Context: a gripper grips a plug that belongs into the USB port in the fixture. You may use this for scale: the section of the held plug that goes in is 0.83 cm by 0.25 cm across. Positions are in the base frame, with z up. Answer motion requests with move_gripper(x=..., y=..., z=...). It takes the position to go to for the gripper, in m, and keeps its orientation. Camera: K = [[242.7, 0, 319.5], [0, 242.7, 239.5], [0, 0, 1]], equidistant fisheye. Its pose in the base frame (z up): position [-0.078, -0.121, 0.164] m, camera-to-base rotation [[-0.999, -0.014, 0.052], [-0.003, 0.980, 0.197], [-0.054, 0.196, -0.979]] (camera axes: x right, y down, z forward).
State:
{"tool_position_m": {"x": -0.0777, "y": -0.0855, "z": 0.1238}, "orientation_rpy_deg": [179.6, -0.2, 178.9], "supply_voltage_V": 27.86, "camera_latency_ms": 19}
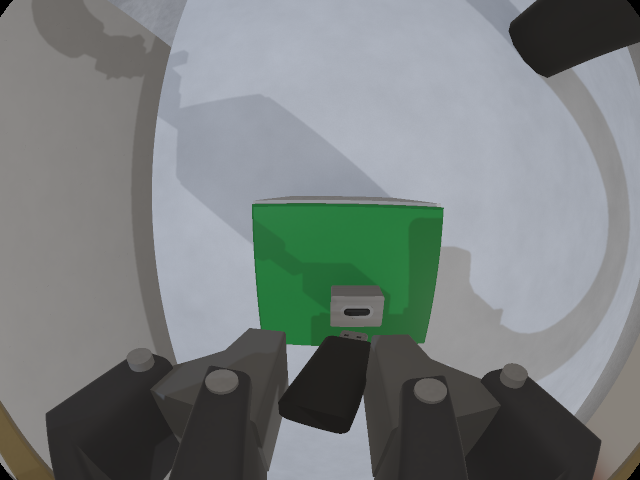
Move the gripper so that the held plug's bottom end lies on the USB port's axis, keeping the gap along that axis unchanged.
move_gripper(x=-0.0788, y=-0.0896, z=0.1238)
